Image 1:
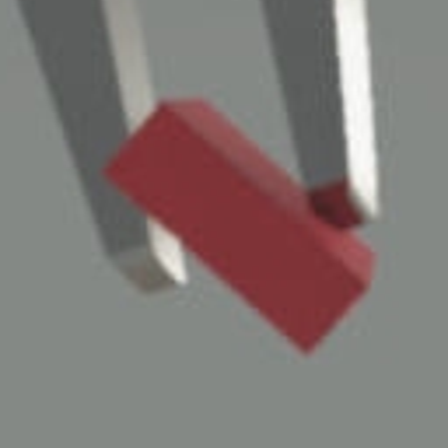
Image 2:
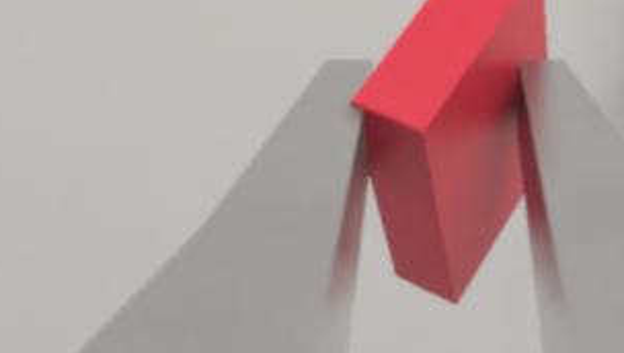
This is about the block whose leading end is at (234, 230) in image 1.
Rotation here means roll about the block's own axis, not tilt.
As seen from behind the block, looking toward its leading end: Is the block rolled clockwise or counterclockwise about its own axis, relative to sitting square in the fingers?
clockwise
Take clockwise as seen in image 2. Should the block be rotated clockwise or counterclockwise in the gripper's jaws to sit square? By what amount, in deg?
counterclockwise, 30°
